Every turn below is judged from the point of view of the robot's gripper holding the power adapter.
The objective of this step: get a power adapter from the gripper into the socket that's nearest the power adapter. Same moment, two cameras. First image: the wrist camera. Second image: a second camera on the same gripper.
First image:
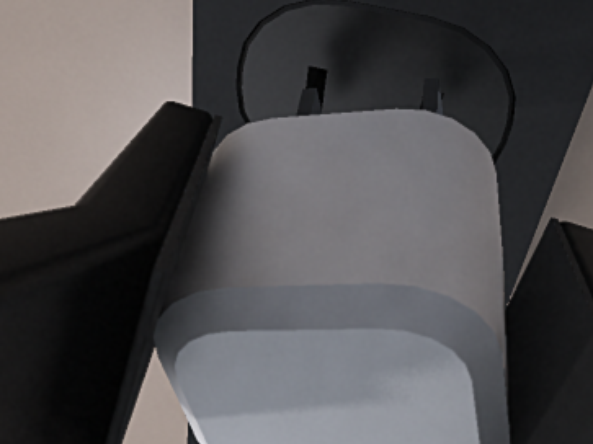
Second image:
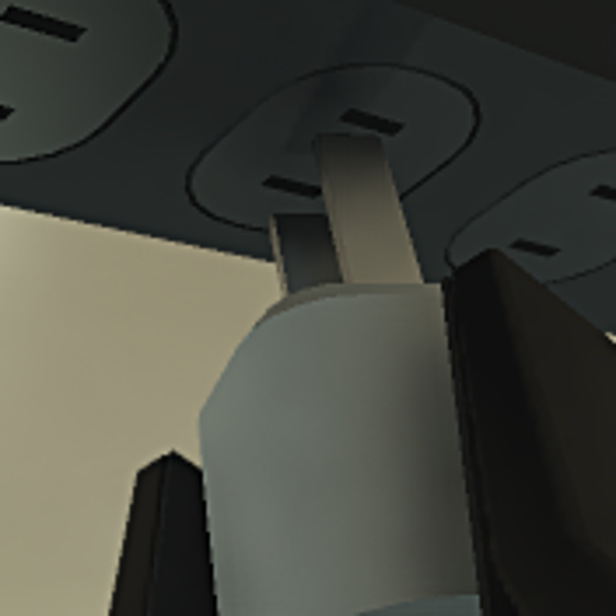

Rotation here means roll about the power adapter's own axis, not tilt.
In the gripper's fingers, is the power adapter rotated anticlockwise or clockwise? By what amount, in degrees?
Anticlockwise, 27°

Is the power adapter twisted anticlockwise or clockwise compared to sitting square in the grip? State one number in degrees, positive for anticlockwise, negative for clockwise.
27
